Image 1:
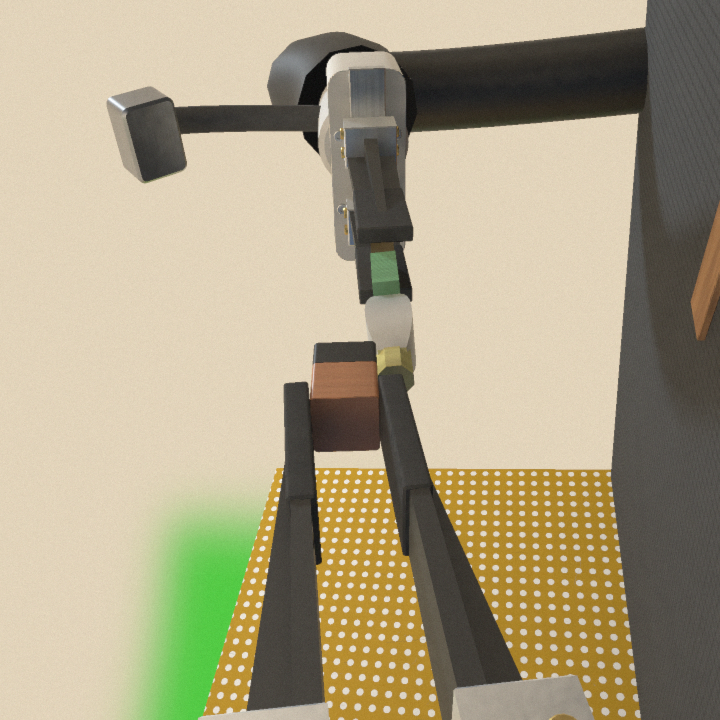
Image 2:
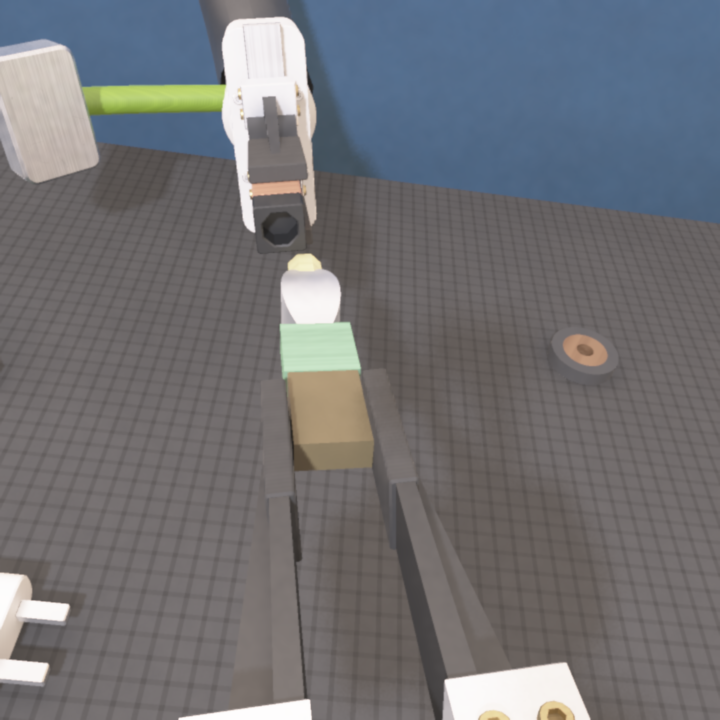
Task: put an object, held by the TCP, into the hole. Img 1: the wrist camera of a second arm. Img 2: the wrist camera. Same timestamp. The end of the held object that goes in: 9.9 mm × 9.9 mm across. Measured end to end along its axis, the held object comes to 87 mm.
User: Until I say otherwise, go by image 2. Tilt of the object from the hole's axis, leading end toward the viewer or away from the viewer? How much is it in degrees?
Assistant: 0 degrees
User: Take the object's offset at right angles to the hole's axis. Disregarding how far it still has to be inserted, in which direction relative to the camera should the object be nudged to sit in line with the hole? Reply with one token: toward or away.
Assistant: toward
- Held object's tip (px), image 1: [395, 381]
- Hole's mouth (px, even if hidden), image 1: [345, 367]
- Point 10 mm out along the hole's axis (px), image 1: [346, 346]
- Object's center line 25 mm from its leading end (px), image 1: [390, 332]
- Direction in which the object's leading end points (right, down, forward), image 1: [0.01, 0.54, -0.84]
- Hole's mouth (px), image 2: [280, 229]
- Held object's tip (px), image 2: [304, 267]
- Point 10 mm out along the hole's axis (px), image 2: [281, 243]
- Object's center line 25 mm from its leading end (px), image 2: [310, 308]
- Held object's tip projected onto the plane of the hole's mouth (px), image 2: [303, 264]
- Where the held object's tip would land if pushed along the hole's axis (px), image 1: [395, 385]
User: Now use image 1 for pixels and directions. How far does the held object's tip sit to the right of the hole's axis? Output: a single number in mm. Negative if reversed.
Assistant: 12.4
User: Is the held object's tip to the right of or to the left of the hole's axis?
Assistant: Right
